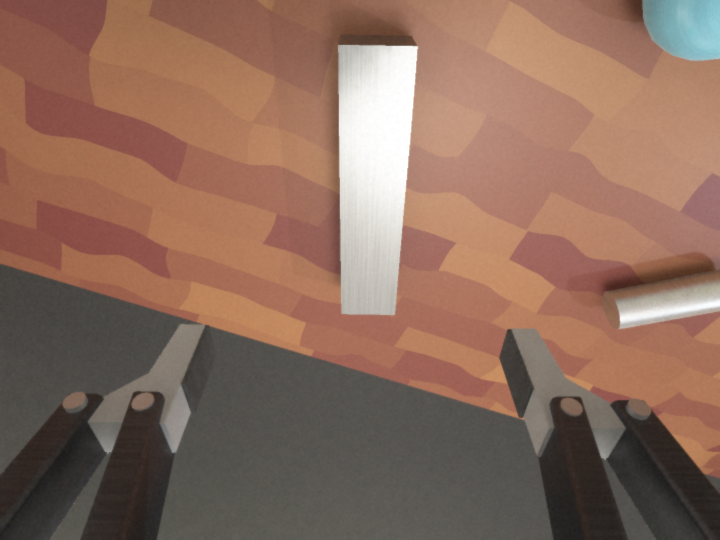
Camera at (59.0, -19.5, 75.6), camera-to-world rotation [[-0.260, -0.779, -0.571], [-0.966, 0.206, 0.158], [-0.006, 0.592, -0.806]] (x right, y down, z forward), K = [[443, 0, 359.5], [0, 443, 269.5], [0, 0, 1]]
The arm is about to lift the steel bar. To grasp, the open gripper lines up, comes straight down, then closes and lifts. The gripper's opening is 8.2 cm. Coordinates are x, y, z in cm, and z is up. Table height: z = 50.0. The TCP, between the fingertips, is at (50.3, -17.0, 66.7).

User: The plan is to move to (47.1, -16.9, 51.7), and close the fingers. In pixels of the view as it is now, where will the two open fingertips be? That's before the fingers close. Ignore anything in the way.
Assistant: (303, 195) and (440, 197)

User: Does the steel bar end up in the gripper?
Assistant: Yes
